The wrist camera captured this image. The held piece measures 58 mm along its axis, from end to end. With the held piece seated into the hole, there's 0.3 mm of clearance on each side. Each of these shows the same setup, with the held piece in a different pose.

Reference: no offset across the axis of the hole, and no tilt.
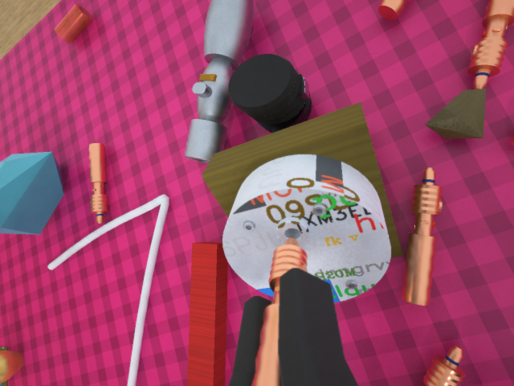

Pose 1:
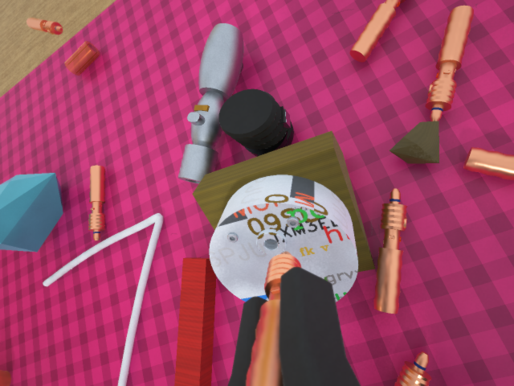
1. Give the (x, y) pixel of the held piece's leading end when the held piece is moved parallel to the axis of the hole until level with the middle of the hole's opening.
(288, 237)
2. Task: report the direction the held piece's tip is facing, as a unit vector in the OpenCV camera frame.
[0.16, -0.39, 0.91]

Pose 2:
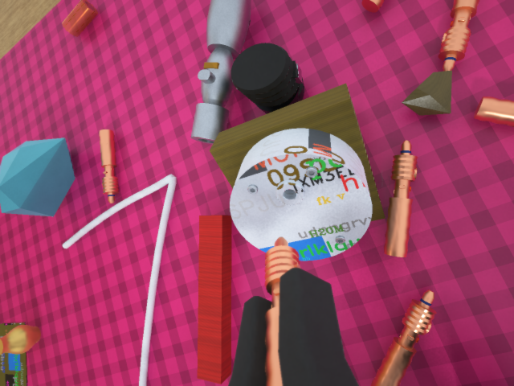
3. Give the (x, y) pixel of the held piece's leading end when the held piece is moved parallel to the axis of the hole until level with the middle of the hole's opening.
(286, 192)
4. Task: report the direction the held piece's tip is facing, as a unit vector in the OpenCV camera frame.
[0.03, -0.61, 0.79]

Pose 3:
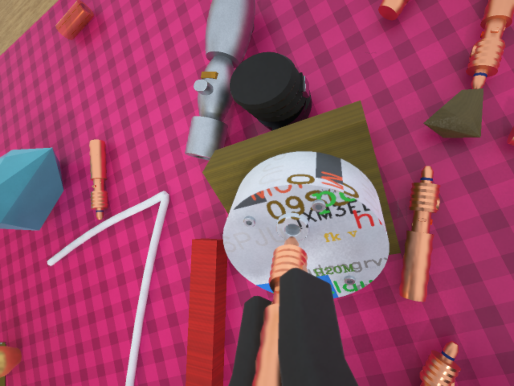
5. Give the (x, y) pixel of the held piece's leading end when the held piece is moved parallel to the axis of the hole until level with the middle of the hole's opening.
(293, 230)
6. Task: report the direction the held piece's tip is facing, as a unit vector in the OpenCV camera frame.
[0.17, -0.60, 0.79]

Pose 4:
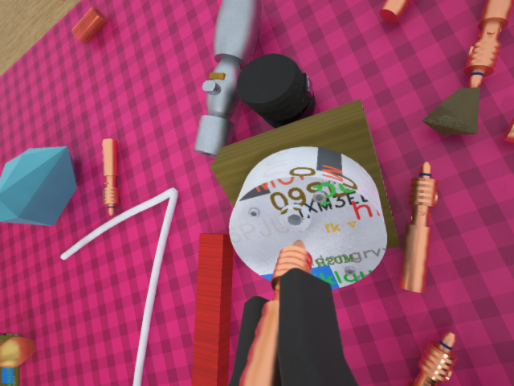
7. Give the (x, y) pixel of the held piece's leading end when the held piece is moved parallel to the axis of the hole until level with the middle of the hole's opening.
(302, 221)
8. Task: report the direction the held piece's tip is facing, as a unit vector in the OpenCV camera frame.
[0.28, -0.54, 0.80]

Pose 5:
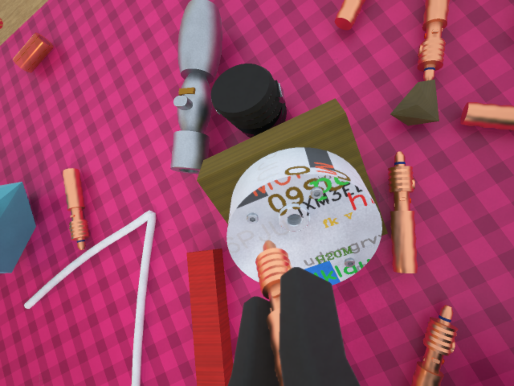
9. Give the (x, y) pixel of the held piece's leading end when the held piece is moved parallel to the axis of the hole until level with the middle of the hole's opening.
(267, 222)
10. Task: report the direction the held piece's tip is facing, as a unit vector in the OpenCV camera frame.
[-0.14, -0.58, 0.80]
